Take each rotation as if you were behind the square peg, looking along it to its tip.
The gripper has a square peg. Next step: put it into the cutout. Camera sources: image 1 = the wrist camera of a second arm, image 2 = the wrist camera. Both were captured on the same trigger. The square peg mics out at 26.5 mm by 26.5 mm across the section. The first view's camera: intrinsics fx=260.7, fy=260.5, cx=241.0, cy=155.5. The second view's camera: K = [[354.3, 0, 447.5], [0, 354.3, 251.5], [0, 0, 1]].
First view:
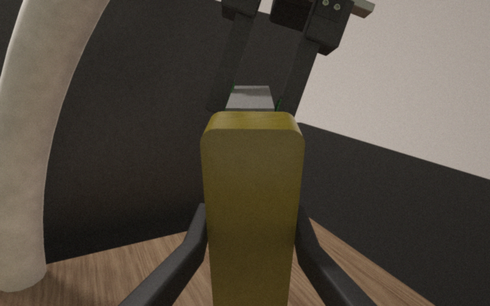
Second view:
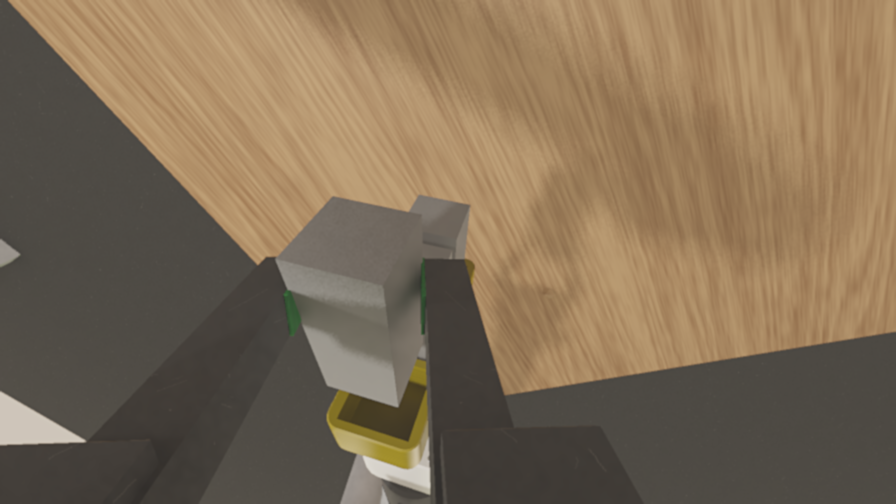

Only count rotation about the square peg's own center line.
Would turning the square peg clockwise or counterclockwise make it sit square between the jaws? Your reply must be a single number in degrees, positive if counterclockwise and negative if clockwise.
19
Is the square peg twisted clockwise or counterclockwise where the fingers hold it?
clockwise
